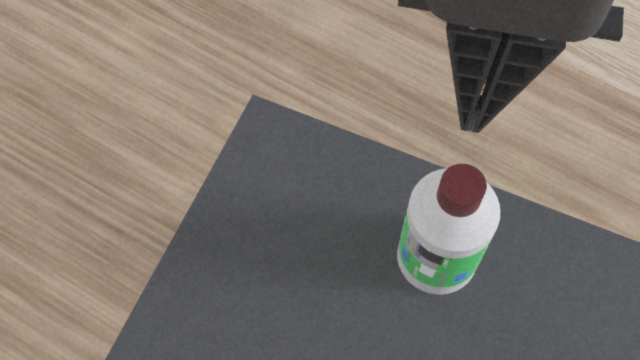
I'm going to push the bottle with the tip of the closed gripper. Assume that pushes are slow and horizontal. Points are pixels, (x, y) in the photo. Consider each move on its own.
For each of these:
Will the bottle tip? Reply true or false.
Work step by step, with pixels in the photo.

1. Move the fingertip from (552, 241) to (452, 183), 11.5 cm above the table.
Center of mass: (446, 229)
The push is 11.5 cm up, and the edge of the base is 2.9 cm past the center of mass.
Tipping takes table friction over about 0.3, and most tables have more.
Answer: true

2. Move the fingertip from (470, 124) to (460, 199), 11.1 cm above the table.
Center of mass: (446, 229)
The push is 11.1 cm up, and the edge of the base is 2.9 cm past the center of mass.
Tipping takes table friction over about 0.3, and most tables have more.
Answer: true
